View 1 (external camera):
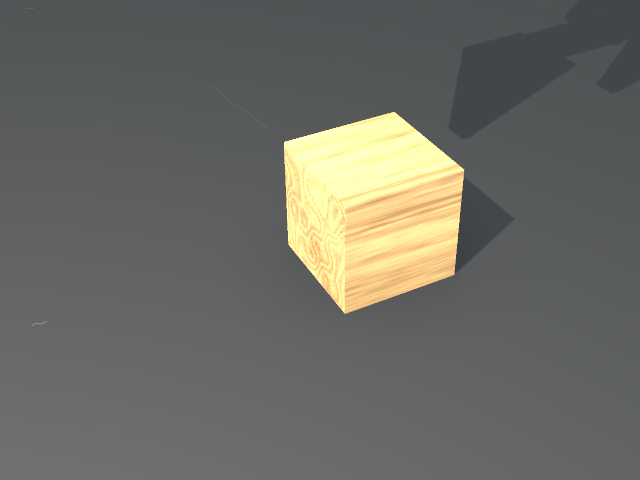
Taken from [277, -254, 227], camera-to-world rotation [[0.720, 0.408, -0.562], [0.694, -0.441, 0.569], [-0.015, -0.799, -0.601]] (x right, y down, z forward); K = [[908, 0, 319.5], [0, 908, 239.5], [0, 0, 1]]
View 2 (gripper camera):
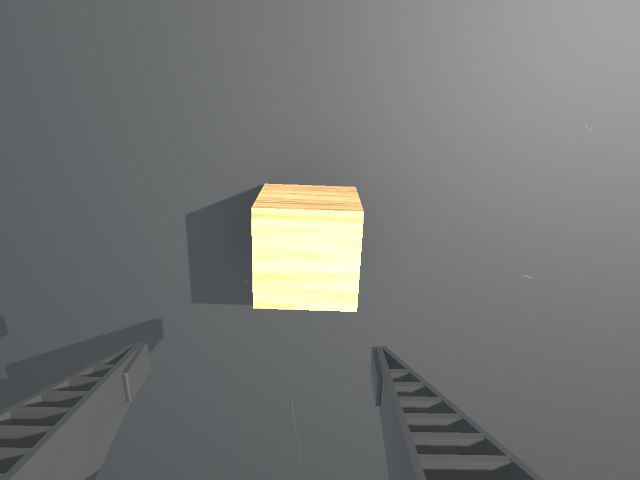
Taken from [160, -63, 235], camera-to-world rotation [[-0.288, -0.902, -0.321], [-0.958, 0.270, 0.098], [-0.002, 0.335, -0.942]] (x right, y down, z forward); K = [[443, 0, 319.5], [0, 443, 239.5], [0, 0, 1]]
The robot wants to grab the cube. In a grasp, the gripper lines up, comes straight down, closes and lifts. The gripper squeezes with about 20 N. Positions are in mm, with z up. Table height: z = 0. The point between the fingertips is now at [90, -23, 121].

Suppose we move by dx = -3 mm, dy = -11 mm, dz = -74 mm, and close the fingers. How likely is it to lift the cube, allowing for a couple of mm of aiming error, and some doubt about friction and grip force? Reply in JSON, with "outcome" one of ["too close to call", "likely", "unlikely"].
{"outcome": "too close to call"}

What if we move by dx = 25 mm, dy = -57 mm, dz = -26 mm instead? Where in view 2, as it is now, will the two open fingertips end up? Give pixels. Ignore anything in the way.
[307, 206] and [512, 209]

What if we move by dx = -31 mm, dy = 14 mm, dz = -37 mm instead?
[181, 373] and [346, 376]

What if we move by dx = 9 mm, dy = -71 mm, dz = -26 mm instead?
[359, 236] and [559, 240]

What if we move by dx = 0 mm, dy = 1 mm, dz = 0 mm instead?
[145, 357] and [366, 360]
